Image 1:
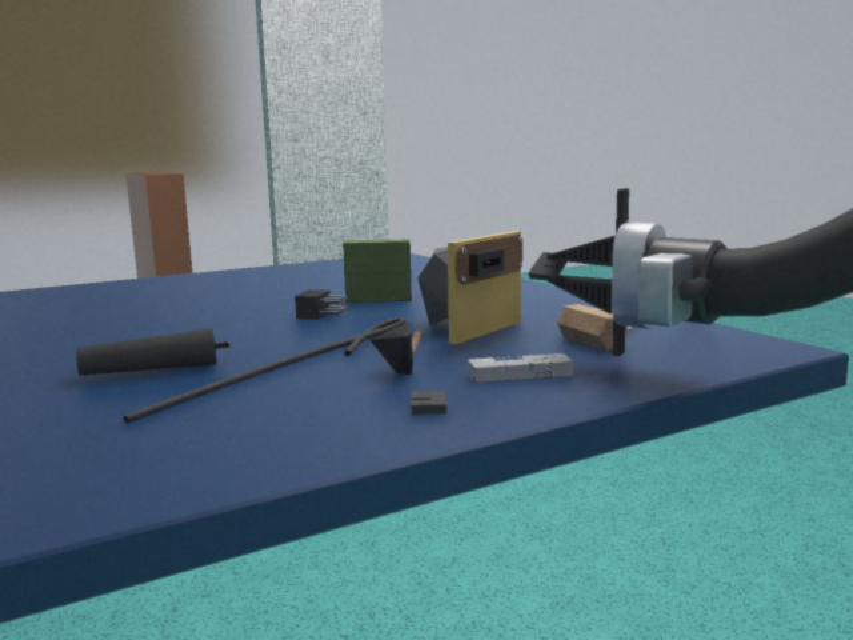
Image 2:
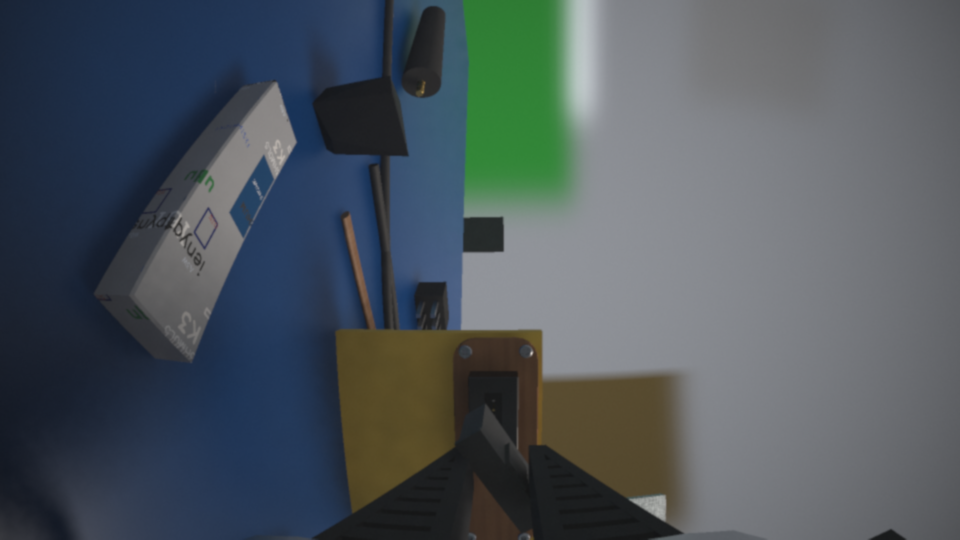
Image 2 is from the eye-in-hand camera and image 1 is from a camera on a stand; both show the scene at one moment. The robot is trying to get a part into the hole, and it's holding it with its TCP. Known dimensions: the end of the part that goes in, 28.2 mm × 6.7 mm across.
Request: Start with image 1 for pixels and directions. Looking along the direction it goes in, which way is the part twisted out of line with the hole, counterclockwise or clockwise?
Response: It's twisted 32.3° counterclockwise out of line.
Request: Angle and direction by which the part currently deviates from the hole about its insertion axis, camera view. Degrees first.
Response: 32.3° counterclockwise
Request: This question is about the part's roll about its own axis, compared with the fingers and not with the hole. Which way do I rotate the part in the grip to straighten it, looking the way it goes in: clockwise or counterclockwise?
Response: clockwise
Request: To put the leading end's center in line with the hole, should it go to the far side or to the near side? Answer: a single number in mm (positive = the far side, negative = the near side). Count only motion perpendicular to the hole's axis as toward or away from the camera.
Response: 15
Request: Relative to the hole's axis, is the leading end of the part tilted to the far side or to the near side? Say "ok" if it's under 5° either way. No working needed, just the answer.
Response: ok
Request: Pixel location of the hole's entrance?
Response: (491, 262)
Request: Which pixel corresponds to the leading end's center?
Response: (536, 265)
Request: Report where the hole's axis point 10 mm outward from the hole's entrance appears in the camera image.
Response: (500, 263)
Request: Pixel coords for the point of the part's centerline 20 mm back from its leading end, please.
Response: (556, 267)
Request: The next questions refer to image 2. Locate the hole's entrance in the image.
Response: (493, 425)
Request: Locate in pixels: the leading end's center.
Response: (502, 447)
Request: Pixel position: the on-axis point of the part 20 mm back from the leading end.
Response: (502, 478)
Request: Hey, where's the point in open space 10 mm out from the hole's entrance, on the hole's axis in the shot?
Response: (493, 434)
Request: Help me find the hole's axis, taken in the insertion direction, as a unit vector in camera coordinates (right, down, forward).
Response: [0.04, 0.00, 1.00]
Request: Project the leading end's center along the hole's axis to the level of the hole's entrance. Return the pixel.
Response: (503, 393)
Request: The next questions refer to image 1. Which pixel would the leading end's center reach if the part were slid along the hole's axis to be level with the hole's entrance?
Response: (482, 260)
